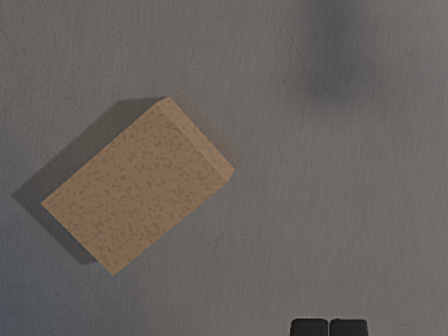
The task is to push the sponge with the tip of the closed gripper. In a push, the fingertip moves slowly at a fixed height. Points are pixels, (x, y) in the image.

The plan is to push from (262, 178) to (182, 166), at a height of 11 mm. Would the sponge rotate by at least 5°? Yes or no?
Yes
